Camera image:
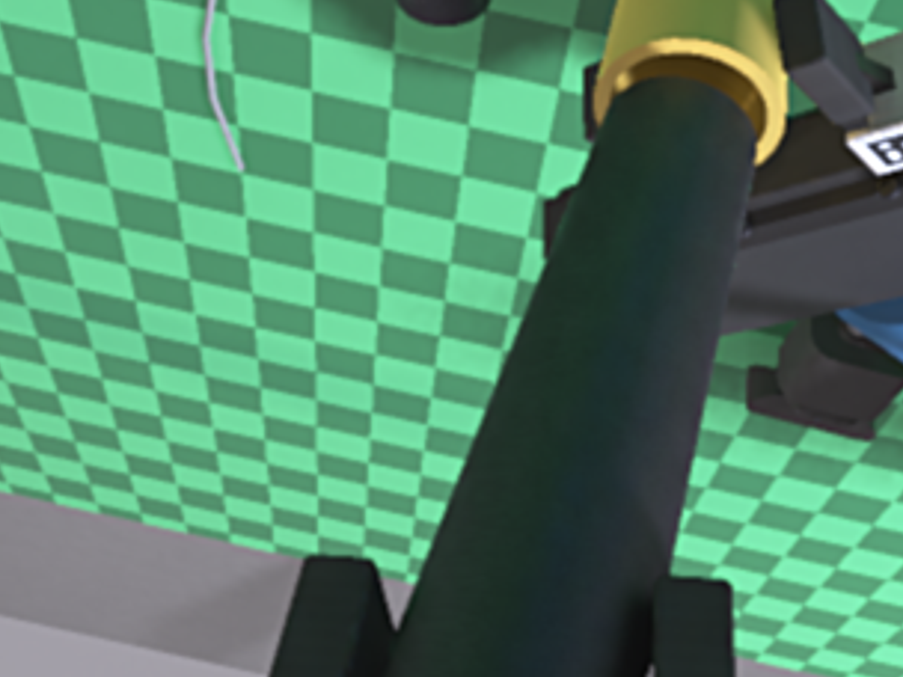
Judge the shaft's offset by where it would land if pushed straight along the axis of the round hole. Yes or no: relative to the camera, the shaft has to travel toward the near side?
Yes
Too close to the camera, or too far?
Too far.
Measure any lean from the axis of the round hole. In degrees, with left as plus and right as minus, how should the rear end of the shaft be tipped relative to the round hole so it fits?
-5°
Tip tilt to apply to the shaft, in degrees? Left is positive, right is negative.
+5°
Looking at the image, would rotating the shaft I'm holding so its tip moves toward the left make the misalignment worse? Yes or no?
No
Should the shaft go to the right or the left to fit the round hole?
It should go to the right.
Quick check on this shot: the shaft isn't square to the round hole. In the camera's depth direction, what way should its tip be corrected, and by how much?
Toward the camera, 4°
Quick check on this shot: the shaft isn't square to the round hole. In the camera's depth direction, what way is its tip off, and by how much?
Away from the camera, 4°
